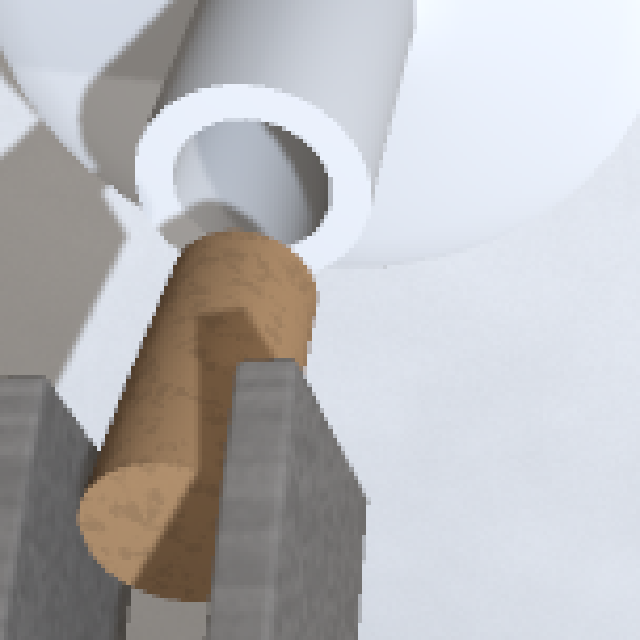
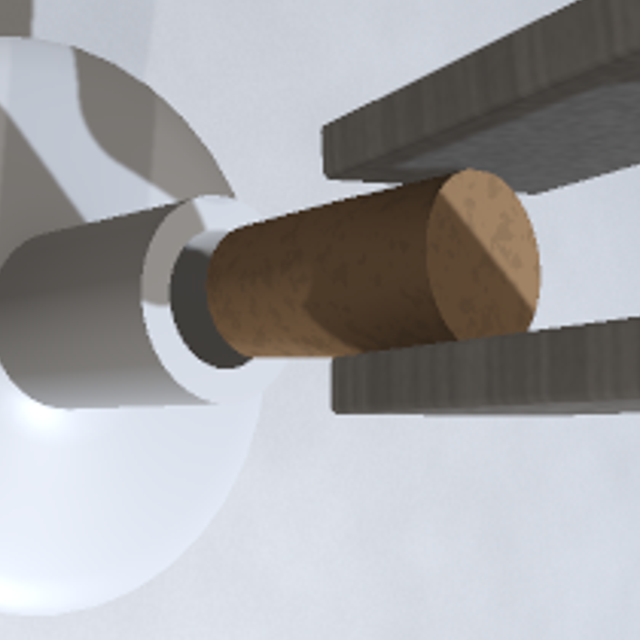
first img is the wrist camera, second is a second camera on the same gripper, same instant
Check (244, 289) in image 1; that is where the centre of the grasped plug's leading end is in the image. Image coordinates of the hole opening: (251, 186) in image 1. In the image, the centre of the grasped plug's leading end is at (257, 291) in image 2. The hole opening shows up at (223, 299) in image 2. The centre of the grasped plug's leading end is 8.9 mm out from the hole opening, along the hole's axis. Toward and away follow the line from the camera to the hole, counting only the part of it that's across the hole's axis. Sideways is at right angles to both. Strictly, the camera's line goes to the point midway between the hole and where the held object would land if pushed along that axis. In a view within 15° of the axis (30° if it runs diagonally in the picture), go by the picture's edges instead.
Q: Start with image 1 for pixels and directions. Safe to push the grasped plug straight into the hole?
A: No. Shift the grasped plug 1.9 mm to the left and 3.0 mm nearer to the camera. Then slide it straight in.
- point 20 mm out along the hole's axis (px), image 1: (201, 348)
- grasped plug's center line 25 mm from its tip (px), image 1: (178, 518)
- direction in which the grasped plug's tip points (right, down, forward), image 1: [0.01, -0.68, 0.73]
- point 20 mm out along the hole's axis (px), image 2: (373, 279)
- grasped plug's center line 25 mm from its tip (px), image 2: (470, 264)
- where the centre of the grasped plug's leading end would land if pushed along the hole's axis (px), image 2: (194, 300)
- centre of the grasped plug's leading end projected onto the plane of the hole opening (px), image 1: (264, 220)
